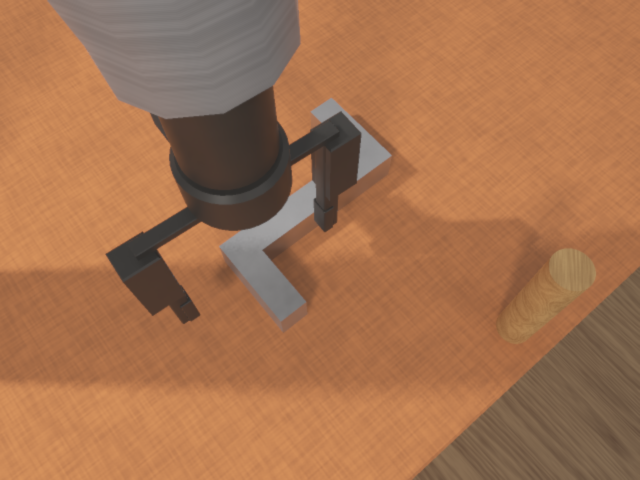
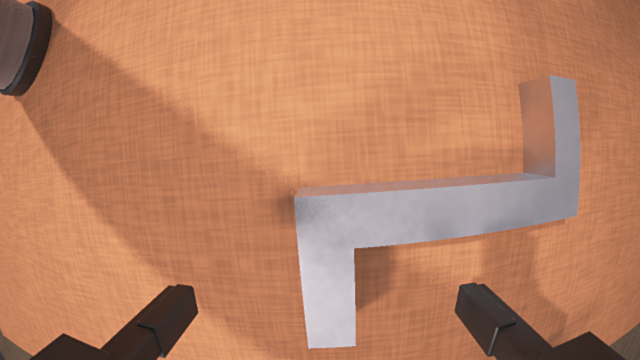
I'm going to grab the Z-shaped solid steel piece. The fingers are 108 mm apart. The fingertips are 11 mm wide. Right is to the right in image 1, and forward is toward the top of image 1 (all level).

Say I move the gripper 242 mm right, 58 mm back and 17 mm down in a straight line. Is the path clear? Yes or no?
Yes
